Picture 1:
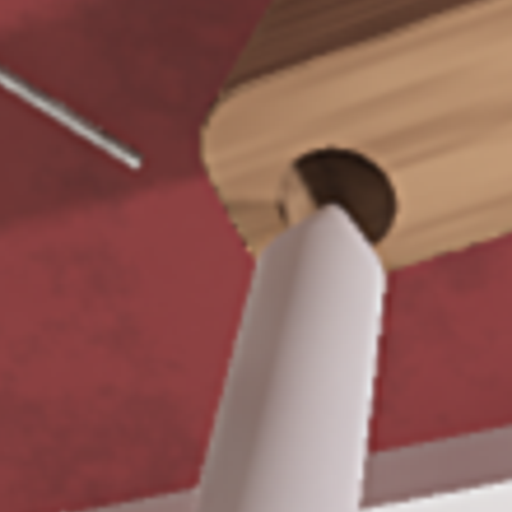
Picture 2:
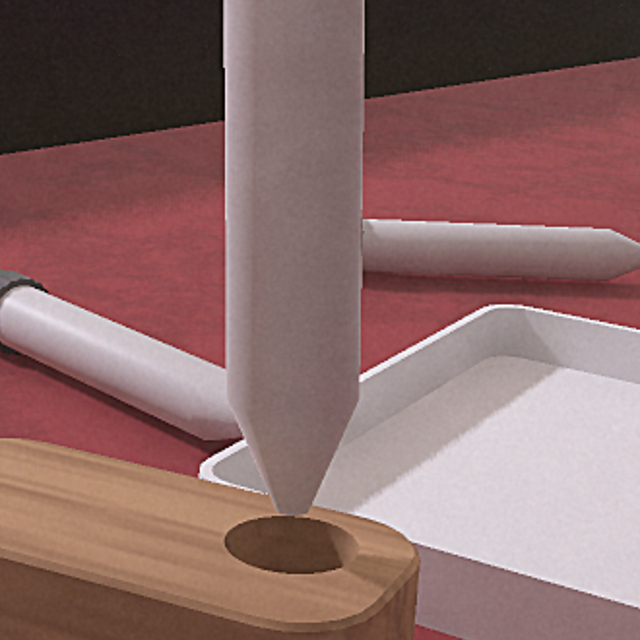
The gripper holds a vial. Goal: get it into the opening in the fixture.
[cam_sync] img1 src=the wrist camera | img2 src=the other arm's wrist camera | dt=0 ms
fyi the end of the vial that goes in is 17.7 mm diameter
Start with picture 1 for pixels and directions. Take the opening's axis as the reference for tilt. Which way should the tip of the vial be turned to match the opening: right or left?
Right

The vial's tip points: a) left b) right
a
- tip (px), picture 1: (330, 218)
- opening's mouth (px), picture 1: (336, 201)
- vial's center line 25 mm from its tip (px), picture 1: (311, 319)
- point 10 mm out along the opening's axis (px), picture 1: (323, 237)
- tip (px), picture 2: (292, 510)
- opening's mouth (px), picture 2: (291, 543)
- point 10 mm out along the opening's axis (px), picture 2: (296, 475)
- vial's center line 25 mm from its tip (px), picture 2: (293, 330)
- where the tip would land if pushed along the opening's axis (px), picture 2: (290, 544)
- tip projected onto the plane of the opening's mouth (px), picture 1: (336, 200)
